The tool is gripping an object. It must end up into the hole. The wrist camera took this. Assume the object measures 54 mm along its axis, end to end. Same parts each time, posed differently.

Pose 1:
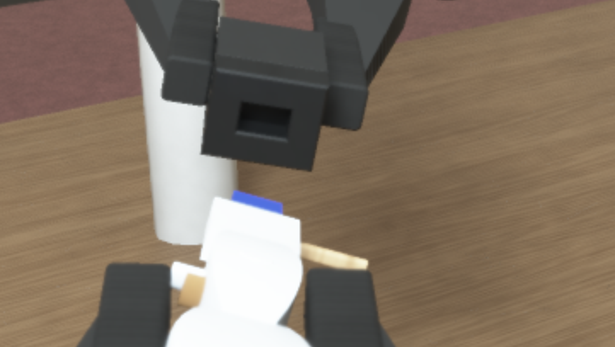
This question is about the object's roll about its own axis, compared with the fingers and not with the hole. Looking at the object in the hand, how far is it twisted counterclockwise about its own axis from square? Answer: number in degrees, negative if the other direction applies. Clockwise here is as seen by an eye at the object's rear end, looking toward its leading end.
-14

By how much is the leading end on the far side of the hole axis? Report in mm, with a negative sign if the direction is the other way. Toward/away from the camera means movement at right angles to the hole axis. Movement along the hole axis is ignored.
1

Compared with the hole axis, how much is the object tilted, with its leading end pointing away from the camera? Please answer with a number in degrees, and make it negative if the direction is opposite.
6

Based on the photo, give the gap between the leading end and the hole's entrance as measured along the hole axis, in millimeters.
26

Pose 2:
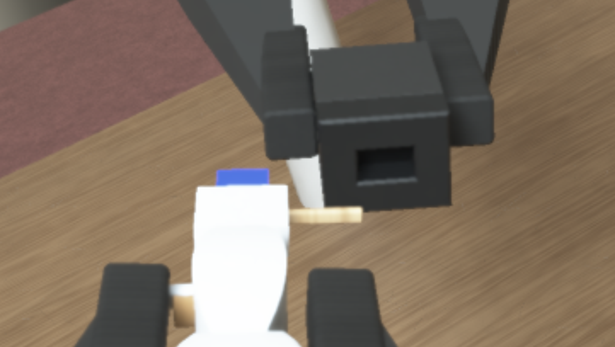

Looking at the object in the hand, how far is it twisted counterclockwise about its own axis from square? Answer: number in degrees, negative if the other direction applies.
4

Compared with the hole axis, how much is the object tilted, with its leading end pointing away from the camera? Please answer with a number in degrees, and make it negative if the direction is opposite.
-1

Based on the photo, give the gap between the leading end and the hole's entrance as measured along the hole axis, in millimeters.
2

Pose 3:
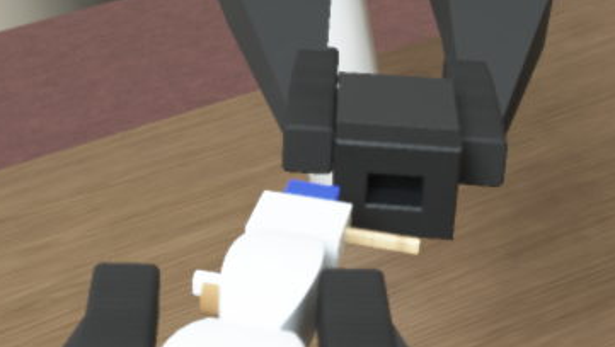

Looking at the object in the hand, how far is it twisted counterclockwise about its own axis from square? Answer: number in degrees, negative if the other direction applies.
0

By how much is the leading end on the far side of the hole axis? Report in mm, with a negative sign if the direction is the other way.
-4

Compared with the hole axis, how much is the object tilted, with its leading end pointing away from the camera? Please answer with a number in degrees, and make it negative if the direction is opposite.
2

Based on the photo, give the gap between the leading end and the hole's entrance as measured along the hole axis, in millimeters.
8
